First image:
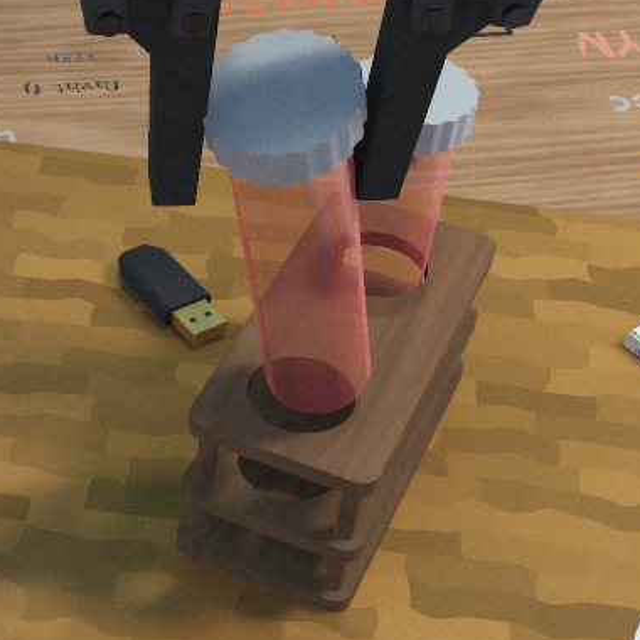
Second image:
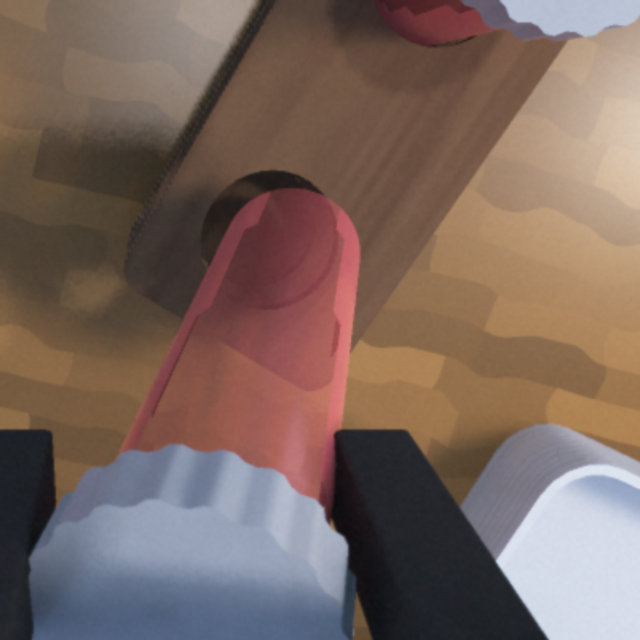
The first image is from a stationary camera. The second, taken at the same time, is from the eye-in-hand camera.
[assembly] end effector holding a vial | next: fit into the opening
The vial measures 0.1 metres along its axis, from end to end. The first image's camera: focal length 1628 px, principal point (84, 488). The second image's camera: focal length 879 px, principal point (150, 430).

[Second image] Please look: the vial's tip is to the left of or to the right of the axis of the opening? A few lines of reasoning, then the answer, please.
Tip at (290, 253), opening at (269, 241)
Gap along the axis ≈ 8.5 mm
Pushed straight in, it lands at (284, 246)
Its miss has a component of 15.2 px right
Scale that way ≈ 5.13 px/mm
Offset = 15.2 / 5.13 = 3.0 mm
Final answer: right
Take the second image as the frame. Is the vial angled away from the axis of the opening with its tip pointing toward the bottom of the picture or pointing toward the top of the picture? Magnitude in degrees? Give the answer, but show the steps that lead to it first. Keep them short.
Tip at (290, 253)
50 mm back along its center line: (253, 381)
If it were straight, that would be at (347, 310)
The difference has a component of 75.8 px toward the bottom of the picture
At about 7.16 px/mm, that's 75.8 / 7.16 = 10.6 mm
Its back end leans asin(10.6 / 50) = 12° that way, so its tip points toward the top of the picture
Final answer: 12° up
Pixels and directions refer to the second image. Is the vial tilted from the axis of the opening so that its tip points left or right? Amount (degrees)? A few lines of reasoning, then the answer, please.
Tip at (290, 253)
50 mm back along its center line: (253, 381)
If it were straight, that would be at (347, 310)
The difference has a component of 86.7 px left
At about 7.35 px/mm, that's 86.7 / 7.35 = 11.8 mm
Its back end leans asin(11.8 / 50) = 14° that way, so its tip points right
Final answer: 14° right
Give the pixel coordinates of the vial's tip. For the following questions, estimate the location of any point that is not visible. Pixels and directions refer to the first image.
(318, 371)
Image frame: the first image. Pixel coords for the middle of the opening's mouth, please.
(301, 394)
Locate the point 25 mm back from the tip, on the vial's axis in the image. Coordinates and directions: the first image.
(310, 313)
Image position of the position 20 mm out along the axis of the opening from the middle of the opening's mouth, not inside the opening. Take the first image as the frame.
(311, 333)
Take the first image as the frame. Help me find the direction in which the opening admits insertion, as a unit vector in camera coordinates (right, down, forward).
[-0.02, 0.67, 0.74]
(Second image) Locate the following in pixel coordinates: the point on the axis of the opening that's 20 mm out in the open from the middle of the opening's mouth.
(284, 258)
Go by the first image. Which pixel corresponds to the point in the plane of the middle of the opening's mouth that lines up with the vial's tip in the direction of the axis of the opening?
(313, 396)
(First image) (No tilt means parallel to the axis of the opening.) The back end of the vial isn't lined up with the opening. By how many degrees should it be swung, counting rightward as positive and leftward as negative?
+10°
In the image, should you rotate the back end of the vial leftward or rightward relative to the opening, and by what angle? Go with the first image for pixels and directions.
Rightward, 10°
